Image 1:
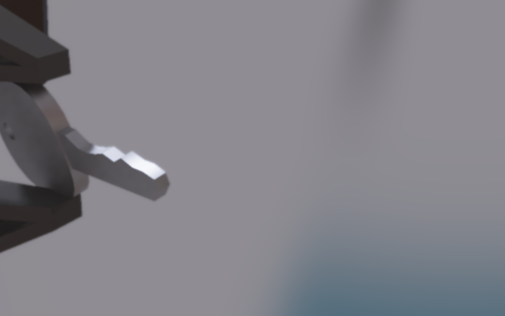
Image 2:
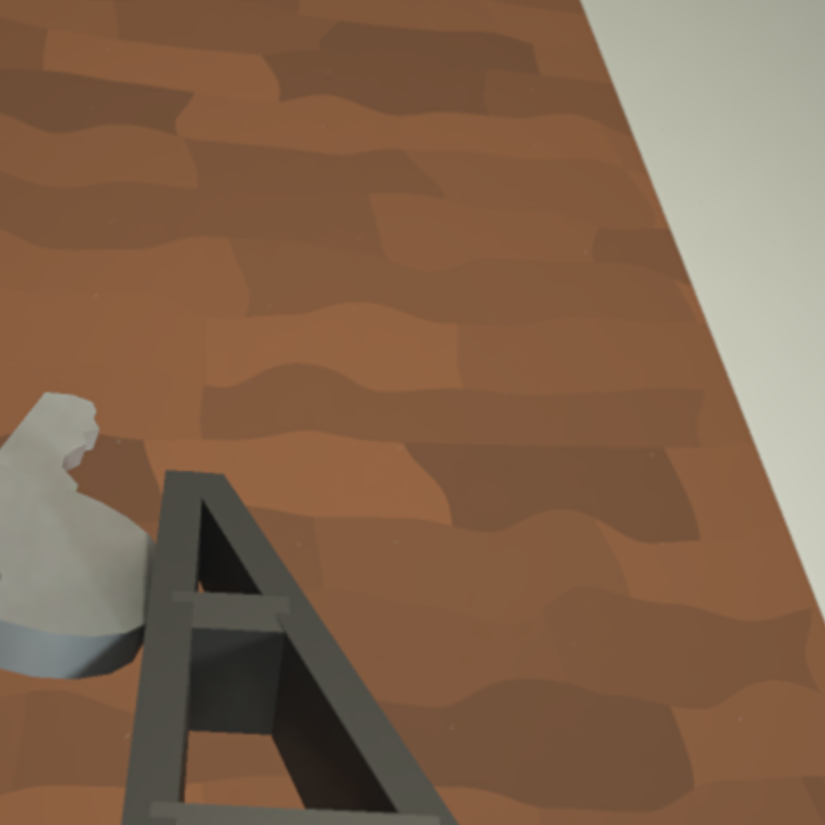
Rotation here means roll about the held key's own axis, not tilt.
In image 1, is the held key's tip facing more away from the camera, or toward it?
toward
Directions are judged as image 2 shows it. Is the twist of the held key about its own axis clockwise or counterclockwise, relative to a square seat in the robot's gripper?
clockwise
